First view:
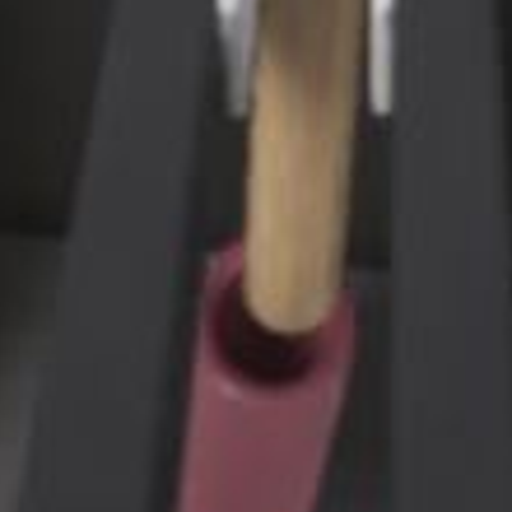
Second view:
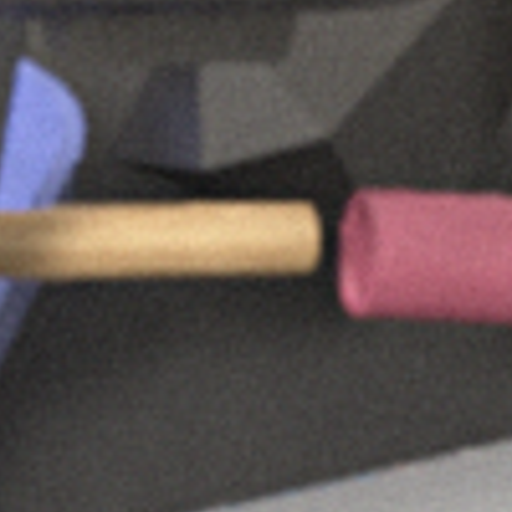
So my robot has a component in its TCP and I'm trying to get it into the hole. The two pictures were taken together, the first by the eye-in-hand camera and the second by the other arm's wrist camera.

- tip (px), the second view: [305, 238]

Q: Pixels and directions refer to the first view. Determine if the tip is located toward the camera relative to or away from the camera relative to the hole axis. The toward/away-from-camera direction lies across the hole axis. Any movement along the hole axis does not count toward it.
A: toward

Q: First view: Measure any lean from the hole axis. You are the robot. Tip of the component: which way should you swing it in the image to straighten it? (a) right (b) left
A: b

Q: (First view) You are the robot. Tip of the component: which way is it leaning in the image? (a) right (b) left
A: a
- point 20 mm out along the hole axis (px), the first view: [310, 161]
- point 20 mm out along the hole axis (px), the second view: [189, 243]
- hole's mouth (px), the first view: [275, 313]
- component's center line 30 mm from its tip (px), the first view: [308, 30]
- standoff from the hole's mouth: 6.4 mm
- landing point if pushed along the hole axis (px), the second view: [358, 241]
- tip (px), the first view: [292, 282]
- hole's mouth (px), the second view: [357, 252]
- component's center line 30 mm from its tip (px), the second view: [55, 243]
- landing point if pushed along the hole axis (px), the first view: [281, 329]
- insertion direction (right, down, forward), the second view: [0.99, 0.05, 0.10]

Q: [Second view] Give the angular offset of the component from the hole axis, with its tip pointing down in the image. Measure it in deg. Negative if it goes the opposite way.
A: -4

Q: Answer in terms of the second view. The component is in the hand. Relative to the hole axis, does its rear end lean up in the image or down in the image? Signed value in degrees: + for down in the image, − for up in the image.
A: 4

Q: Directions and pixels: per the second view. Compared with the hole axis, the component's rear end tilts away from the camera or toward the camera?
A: toward

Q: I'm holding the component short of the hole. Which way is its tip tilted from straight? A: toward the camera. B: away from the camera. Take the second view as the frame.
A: B
